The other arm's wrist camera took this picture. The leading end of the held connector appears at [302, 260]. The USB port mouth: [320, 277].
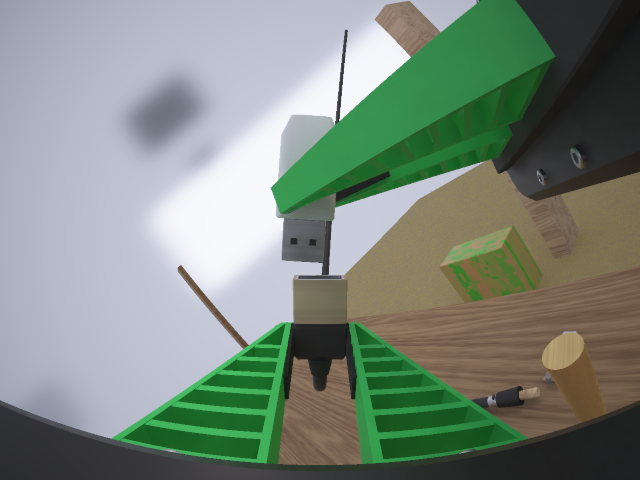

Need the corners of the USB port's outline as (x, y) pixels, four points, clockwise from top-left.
[298, 275], [341, 275], [342, 279], [297, 279]
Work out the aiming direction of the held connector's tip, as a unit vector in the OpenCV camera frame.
[-0.06, 0.99, 0.08]
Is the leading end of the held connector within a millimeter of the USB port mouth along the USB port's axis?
no
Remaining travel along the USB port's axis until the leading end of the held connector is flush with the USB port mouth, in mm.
5.0 mm
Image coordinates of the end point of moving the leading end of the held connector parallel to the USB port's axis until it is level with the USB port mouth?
[302, 277]
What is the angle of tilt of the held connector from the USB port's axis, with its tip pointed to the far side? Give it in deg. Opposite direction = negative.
0
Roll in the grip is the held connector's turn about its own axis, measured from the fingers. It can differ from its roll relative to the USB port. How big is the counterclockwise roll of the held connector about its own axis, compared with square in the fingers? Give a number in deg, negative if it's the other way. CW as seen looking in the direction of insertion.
25
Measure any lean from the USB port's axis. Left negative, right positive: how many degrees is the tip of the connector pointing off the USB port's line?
-4°
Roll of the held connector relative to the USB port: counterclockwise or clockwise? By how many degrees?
counterclockwise, 2°
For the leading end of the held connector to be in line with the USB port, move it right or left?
right
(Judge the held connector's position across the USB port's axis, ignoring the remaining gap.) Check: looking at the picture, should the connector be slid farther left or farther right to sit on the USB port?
Farther right
